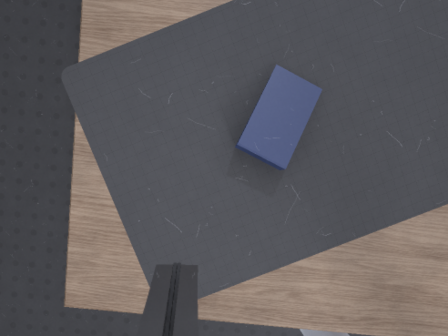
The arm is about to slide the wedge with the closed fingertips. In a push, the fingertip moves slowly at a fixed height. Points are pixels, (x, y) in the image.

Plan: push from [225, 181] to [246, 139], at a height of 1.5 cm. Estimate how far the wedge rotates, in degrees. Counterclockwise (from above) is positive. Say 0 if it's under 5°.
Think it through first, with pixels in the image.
In the image, it goes mostly up.
The center of mass is at [274, 127].
The push's line passes left of the center of mass.
Pushing up, left of the center of mass, turns it clockwise.
Answer: -9
